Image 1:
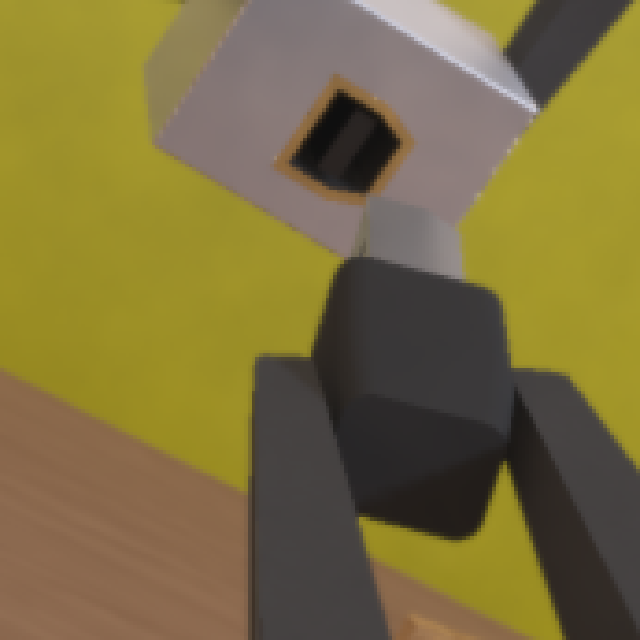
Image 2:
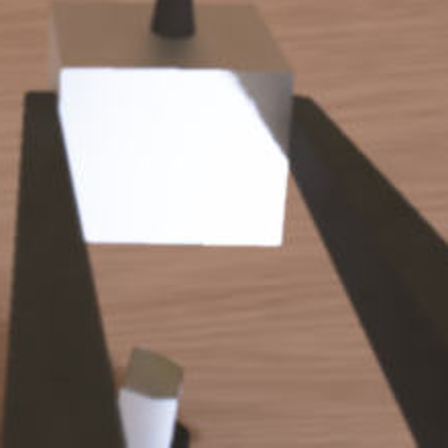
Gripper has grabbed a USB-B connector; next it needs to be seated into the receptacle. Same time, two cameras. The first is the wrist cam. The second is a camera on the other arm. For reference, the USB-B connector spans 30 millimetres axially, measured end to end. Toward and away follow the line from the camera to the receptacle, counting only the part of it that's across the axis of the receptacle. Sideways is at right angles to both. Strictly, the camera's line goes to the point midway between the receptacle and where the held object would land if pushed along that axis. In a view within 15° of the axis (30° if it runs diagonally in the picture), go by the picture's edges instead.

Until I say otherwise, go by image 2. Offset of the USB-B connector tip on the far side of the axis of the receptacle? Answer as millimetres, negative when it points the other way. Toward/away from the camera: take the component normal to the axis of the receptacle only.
-1.4

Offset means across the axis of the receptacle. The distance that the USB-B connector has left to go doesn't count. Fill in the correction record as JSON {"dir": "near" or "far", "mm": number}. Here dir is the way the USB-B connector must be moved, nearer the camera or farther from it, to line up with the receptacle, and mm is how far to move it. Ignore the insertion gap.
{"dir": "far", "mm": 1.4}

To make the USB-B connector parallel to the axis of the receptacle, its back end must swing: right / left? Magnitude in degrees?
4° right

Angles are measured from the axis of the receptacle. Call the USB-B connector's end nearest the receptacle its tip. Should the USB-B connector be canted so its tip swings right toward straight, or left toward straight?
Left

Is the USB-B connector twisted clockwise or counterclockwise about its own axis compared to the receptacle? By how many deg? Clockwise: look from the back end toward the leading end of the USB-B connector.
19° counterclockwise

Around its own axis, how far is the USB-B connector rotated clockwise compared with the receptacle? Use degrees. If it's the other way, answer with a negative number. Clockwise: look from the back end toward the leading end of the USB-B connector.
-19

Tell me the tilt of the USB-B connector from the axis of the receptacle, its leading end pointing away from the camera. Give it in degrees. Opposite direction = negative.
-8

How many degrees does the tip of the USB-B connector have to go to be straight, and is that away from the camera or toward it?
8°, away from the camera
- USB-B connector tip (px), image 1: (402, 250)
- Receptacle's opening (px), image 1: (348, 147)
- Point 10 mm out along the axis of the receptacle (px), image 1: (363, 188)
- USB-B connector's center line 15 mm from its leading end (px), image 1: (407, 351)
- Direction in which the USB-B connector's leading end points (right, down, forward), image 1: [0.15, -0.32, 0.94]
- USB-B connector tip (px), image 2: (154, 374)
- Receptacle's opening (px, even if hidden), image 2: (162, 192)
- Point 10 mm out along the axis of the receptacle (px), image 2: (158, 260)
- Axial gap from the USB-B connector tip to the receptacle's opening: 26.6 mm
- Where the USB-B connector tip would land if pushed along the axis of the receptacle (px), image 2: (164, 199)
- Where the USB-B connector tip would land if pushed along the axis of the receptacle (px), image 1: (358, 134)

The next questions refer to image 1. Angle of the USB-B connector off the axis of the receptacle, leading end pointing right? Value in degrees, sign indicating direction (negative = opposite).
8
